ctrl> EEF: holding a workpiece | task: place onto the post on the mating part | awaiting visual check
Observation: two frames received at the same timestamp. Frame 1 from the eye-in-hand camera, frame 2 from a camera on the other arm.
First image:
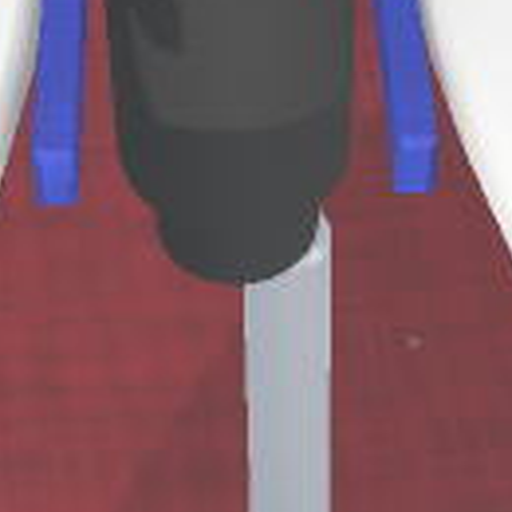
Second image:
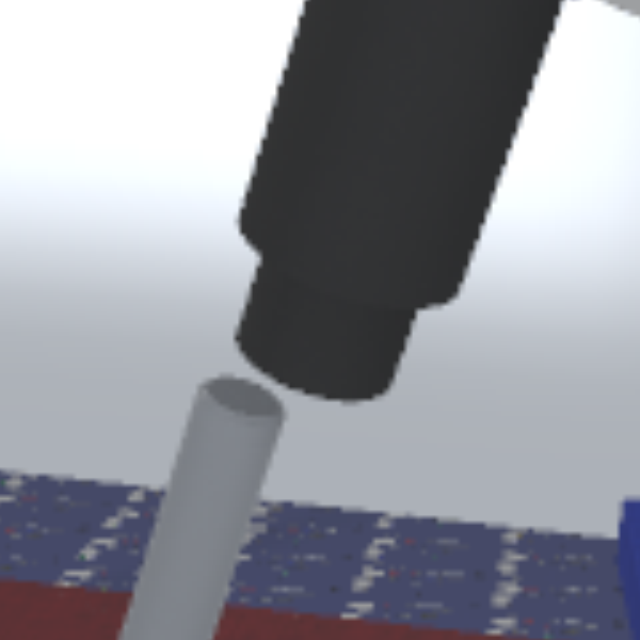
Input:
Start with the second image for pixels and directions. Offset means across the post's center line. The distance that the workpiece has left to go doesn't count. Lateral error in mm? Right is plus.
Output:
4.1 mm

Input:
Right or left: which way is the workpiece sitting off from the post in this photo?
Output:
right

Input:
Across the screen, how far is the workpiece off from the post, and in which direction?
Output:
4.1 mm to the right

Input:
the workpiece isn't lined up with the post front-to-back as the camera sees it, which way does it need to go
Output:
forward, toward the camera

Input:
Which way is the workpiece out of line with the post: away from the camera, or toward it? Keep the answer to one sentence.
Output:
It is out of line away from the camera.
